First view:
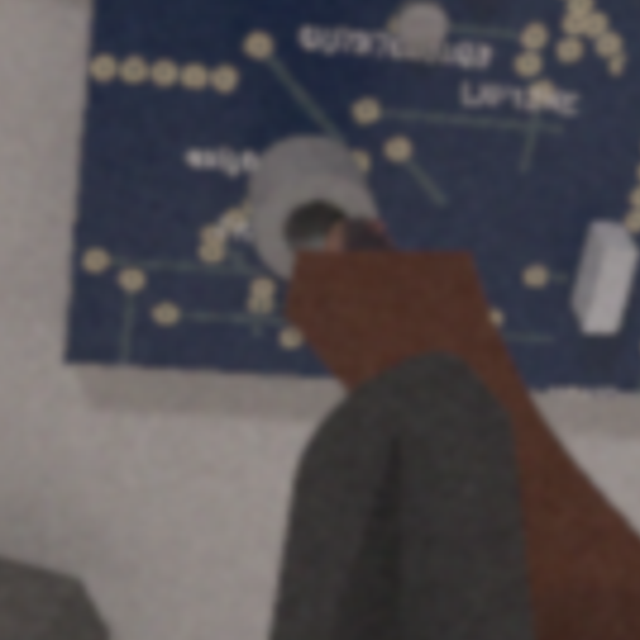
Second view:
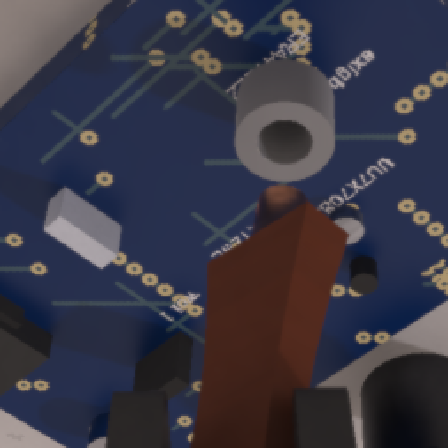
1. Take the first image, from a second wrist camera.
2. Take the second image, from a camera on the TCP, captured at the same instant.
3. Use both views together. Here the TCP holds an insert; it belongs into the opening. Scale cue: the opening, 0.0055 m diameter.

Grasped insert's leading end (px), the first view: [355, 243]
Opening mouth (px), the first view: [316, 230]
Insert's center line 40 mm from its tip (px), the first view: [536, 563]
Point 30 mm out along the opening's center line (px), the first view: [367, 440]
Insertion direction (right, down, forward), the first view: [-0.17, -0.54, 0.83]
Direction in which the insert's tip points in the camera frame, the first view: [-0.31, -0.55, 0.78]
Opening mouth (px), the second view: [284, 142]
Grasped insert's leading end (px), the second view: [284, 202]
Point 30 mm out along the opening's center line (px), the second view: [282, 361]
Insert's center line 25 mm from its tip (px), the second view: [250, 408]
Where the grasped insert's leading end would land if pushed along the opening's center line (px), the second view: [284, 166]
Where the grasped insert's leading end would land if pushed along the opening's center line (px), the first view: [346, 209]

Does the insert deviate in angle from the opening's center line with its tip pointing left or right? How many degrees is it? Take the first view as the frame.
Left, 7.9°

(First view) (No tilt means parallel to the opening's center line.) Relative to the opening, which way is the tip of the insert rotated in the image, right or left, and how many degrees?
Left, 7.9 degrees

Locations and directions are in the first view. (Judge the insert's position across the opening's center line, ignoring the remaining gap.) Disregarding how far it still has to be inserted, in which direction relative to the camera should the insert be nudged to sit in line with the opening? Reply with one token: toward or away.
away

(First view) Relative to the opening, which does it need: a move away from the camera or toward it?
away

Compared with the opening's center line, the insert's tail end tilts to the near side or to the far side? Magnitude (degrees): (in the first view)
Far side, 3.4°
